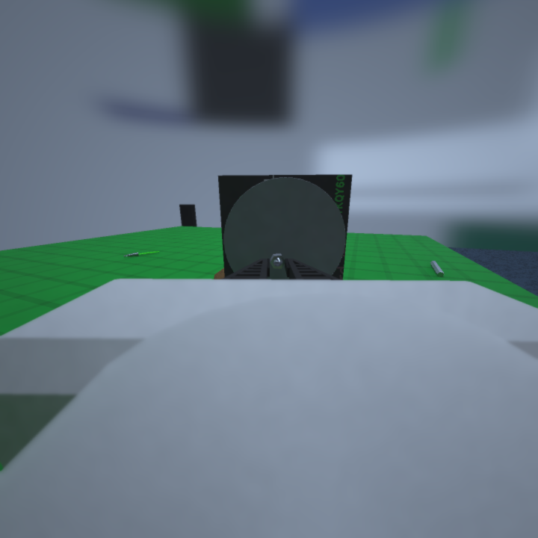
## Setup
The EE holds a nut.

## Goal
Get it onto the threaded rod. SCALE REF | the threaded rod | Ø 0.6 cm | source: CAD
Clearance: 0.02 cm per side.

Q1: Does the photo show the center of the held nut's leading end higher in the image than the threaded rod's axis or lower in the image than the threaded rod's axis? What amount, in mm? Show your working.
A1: Leading end at (276,260), threaded rod at (276,264)
Gap along the axis ≈ 1.3 mm
Pushed straight on, it lands at (276,259)
Its miss has a component of 5.0 px toward the top of the picture
Scale that way ≈ 1.31 px/mm
Offset = 5.0 / 1.31 = 3.8 mm
Final answer: 3.8 mm higher
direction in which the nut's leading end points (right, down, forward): [-0.10, -0.34, 0.94]
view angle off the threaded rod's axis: 15°
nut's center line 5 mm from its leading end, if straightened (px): (277,261)
